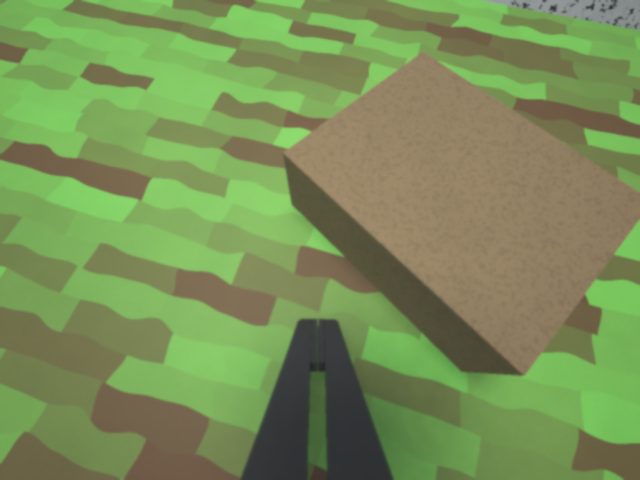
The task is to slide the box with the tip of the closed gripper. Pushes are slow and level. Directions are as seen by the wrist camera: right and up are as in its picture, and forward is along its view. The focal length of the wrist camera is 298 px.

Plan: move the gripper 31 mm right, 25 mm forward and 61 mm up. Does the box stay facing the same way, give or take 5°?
No

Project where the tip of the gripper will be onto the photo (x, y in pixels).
(388, 170)

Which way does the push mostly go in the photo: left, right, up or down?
up

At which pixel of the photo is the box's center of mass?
(441, 203)
